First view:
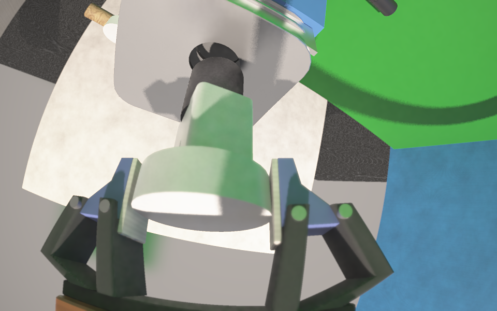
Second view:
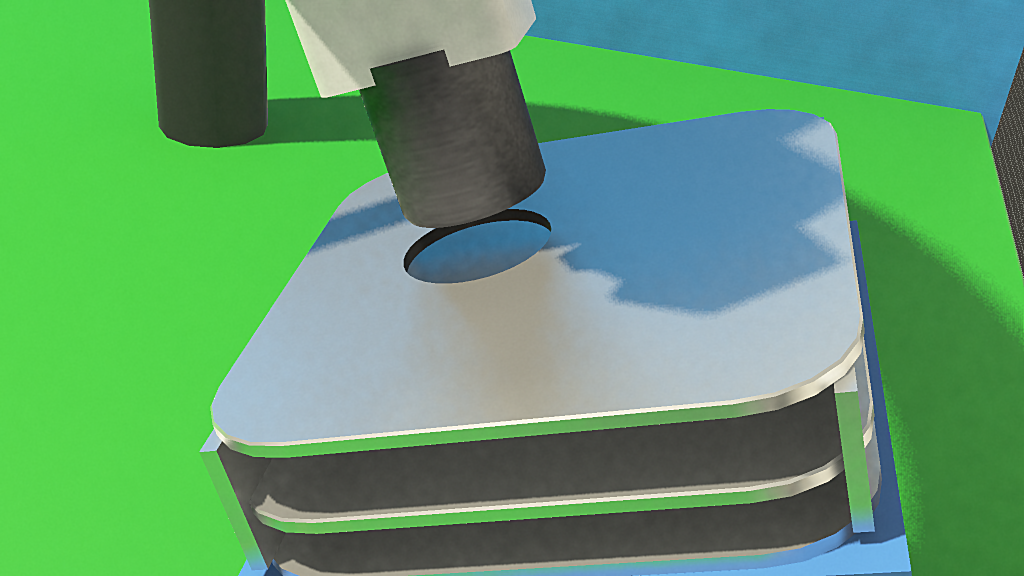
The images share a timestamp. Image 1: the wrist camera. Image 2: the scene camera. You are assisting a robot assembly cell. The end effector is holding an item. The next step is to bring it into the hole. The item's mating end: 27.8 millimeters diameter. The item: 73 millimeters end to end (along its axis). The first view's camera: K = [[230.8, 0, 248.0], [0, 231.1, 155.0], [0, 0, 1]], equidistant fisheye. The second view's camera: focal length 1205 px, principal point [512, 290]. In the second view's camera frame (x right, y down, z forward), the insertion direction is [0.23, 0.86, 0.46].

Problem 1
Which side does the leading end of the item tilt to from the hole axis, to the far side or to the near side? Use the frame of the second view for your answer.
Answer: near side

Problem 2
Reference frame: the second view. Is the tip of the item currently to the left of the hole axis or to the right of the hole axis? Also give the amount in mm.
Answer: 2.3 mm right

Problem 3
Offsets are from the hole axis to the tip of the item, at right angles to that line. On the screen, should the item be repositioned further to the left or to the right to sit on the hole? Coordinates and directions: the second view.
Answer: It should be repositioned further to the left.

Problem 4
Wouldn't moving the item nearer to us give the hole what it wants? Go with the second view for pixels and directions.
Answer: Yes
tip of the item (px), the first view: [217, 77]
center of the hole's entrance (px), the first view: [213, 63]
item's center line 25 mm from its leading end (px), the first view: [212, 112]
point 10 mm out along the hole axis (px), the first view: [210, 75]
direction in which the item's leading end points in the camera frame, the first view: [0.01, -0.86, 0.51]
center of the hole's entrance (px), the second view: [476, 244]
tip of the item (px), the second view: [476, 196]
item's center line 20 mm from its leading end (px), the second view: [442, 95]
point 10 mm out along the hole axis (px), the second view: [463, 196]
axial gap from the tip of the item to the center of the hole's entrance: 7.8 mm
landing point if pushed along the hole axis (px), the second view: [486, 233]
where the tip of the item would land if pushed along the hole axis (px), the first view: [220, 67]

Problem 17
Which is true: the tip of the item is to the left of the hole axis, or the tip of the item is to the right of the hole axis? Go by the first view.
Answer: right

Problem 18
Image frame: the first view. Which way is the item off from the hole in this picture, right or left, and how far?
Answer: Right, 3.9 mm
